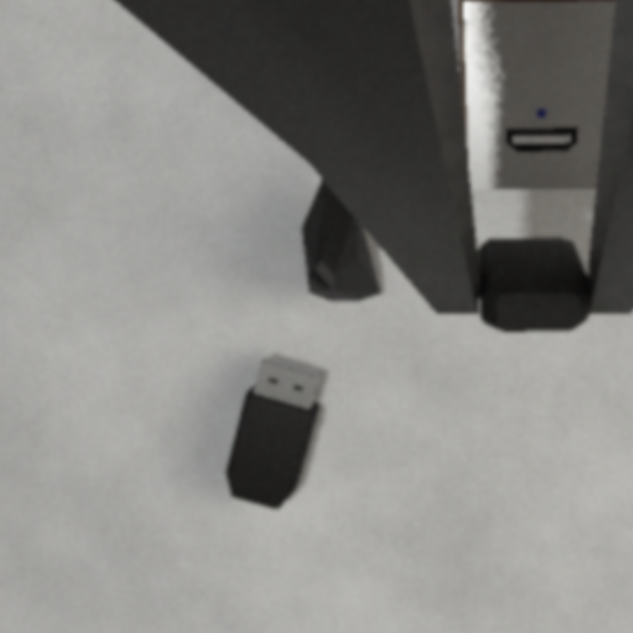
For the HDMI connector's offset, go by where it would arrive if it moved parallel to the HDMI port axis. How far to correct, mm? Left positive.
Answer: -3.2 mm
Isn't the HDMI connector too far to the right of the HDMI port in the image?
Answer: No
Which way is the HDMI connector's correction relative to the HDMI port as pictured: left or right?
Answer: Right
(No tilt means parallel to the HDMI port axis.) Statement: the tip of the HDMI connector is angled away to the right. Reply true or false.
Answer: false
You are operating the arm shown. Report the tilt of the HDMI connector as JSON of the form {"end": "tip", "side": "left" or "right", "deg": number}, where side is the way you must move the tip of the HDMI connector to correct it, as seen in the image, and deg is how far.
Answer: {"end": "tip", "side": "right", "deg": 4}
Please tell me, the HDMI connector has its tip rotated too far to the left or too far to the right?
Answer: Too far to the left.
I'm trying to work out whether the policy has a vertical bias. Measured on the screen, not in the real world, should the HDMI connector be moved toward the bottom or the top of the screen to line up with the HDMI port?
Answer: Top
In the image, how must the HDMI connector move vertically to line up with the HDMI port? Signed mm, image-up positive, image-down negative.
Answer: +19.0 mm
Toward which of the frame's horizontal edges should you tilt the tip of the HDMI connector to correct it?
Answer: Toward the bottom edge
